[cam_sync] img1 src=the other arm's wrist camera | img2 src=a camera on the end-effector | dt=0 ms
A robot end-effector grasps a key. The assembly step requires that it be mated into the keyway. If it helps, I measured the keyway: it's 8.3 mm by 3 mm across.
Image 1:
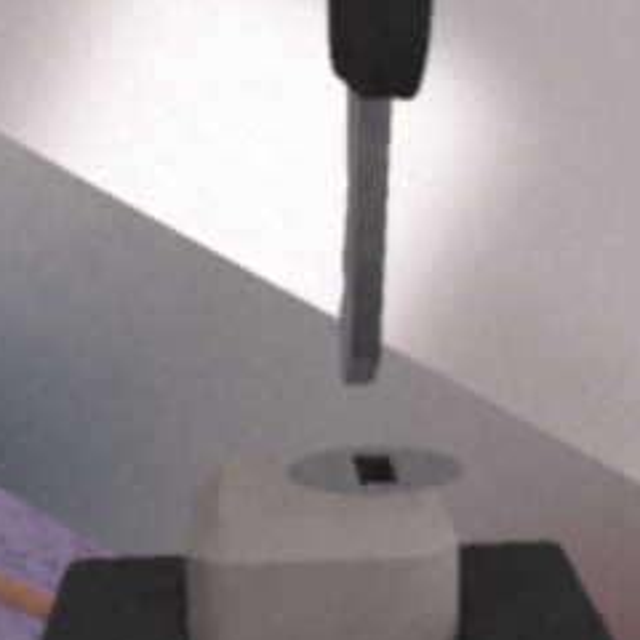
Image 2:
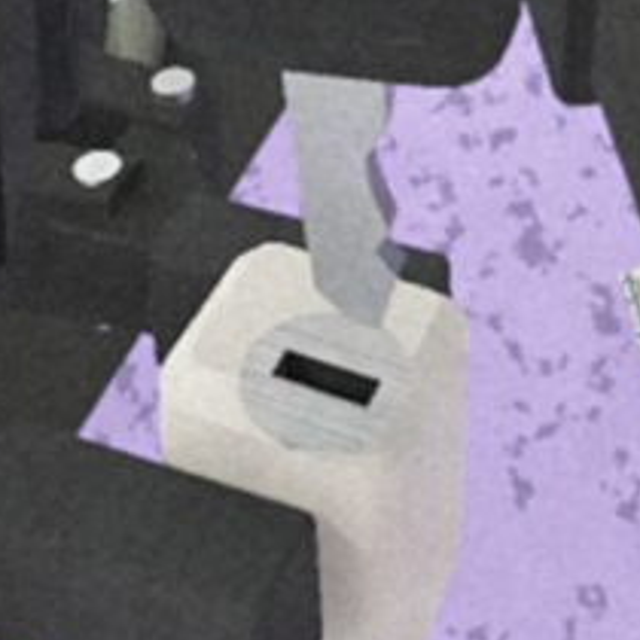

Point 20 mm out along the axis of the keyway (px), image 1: [371, 210]
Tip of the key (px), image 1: [356, 380]
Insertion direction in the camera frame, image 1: [0.02, 0.97, 0.23]
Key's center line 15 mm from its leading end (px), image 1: [364, 191]
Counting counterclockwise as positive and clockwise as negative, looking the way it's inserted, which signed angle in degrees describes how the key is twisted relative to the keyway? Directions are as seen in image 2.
4°
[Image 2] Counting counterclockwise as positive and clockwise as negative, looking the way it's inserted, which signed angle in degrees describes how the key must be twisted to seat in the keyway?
-4°
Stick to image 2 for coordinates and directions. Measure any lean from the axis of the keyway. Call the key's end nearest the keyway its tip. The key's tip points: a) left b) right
b
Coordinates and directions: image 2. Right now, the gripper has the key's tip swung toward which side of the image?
Right
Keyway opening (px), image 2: [325, 378]
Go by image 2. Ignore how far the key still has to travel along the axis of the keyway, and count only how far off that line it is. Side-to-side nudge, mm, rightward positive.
-3.4 mm
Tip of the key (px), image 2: [370, 314]
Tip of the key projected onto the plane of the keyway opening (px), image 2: [369, 381]
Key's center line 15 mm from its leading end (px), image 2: [349, 151]
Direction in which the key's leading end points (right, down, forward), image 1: [-0.04, 0.94, 0.33]
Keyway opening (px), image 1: [374, 469]
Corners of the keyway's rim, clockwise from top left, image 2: [286, 348], [382, 380], [367, 409], [269, 375]
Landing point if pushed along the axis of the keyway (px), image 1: [358, 458]
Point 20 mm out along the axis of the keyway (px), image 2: [326, 163]
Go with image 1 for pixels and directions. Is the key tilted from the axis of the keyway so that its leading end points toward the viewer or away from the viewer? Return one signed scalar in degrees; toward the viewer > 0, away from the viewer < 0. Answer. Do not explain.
-6
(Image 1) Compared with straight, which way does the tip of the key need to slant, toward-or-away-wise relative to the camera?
Toward the camera
